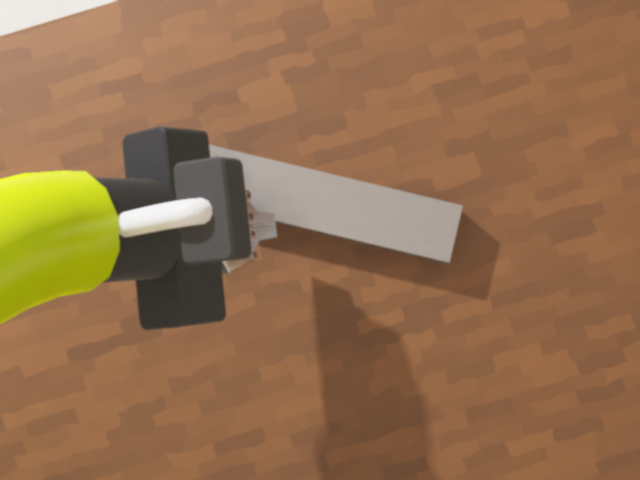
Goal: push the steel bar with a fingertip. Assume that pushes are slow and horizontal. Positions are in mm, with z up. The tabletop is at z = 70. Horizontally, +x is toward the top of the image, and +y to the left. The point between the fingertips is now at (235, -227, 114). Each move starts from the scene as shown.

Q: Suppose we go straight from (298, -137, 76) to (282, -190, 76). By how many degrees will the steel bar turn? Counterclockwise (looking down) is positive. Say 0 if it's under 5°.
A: 0

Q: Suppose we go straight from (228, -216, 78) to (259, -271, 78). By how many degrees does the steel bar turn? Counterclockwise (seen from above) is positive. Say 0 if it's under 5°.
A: -21

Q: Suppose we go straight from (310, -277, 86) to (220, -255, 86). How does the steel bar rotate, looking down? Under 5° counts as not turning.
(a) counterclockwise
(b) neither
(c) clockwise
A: a

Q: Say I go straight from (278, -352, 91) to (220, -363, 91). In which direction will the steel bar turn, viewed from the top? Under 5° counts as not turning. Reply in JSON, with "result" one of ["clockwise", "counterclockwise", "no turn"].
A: {"result": "clockwise"}

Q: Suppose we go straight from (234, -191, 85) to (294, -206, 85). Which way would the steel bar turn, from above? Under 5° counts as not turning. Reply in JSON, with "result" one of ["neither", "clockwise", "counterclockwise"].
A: {"result": "clockwise"}

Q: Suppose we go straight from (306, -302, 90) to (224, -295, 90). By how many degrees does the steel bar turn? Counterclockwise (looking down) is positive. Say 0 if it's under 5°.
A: -34
